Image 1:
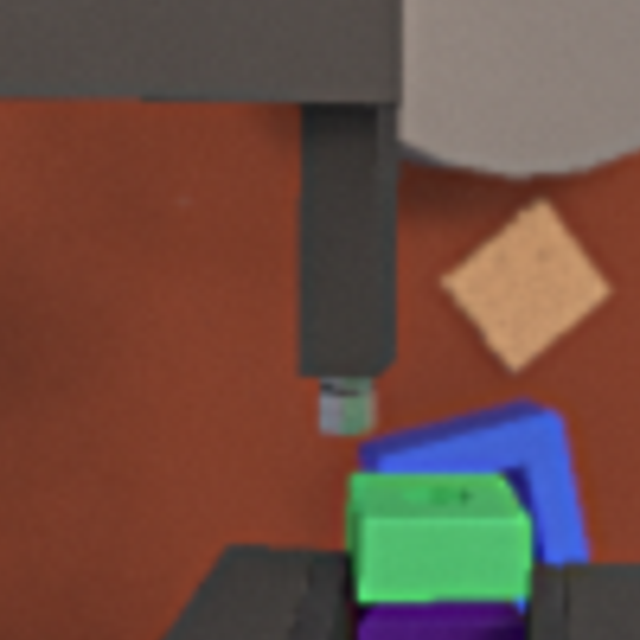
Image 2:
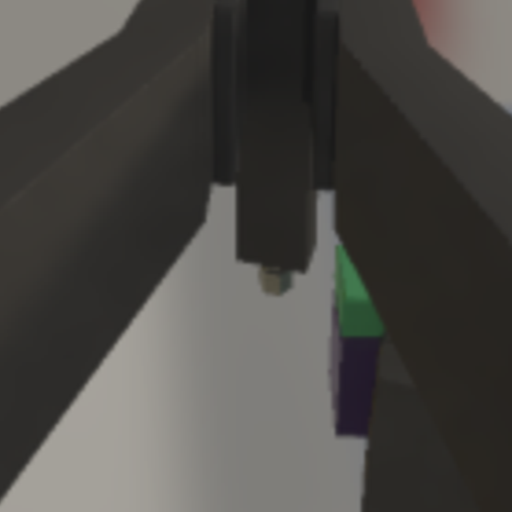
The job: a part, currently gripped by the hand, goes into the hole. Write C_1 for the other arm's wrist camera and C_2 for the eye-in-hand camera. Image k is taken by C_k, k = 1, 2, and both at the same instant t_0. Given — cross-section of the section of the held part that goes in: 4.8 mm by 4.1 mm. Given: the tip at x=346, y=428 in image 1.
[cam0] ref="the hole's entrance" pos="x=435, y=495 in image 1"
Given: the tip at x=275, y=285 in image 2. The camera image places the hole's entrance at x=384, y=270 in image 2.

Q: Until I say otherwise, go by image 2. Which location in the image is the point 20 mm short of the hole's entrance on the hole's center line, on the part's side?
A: x=393, y=141
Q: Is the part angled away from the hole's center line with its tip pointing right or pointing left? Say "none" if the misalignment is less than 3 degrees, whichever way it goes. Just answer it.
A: none
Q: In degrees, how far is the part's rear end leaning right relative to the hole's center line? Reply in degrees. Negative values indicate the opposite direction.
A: -1
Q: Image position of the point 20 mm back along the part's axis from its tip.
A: x=278, y=151
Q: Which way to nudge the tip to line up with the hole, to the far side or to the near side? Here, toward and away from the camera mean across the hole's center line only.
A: far side
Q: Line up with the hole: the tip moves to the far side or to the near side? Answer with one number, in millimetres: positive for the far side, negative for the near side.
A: 7
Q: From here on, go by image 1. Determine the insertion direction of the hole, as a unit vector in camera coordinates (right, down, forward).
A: [-0.02, 0.99, 0.16]
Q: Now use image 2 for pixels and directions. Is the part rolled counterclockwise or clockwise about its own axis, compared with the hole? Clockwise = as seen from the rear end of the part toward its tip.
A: clockwise
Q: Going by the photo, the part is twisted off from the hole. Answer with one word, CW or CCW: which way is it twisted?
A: CW
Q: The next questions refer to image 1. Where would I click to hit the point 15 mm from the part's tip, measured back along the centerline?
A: x=349, y=244
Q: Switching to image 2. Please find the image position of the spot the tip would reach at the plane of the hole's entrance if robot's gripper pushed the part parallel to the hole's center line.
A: x=275, y=294
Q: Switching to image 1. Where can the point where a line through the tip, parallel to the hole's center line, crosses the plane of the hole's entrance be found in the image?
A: x=346, y=445
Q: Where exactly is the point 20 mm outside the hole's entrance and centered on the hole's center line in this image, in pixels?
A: x=442, y=221
